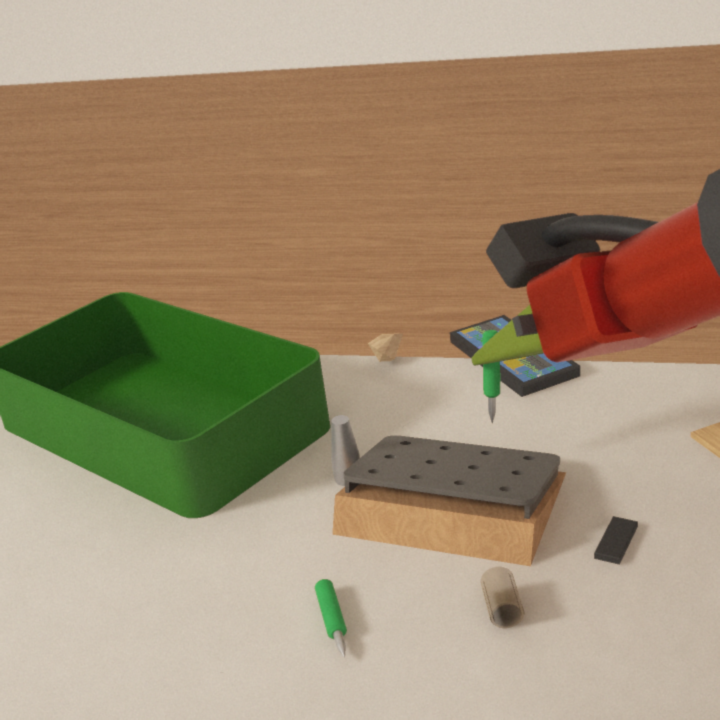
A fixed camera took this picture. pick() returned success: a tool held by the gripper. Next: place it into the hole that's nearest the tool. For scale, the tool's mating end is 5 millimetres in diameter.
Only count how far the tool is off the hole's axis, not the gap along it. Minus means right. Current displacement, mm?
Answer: -3.5 mm

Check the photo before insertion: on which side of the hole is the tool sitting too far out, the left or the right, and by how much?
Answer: The right, 3.5 mm

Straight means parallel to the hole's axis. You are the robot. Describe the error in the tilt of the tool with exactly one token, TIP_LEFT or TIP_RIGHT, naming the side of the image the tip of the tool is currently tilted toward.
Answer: TIP_RIGHT

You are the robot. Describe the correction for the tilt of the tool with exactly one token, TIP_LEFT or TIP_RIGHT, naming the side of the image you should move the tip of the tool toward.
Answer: TIP_LEFT
